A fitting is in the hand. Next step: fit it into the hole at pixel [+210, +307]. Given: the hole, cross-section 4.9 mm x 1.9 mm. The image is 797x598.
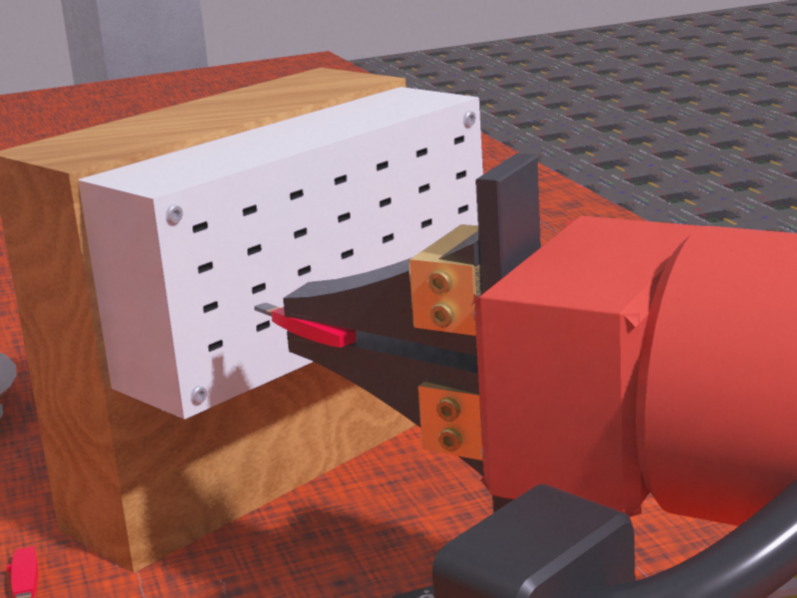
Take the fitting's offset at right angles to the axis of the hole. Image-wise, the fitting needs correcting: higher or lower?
Lower
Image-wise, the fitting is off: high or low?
High
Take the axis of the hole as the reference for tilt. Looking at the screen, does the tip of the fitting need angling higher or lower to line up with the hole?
Lower
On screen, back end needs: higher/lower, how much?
Higher, 2°
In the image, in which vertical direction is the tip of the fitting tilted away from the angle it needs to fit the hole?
Up
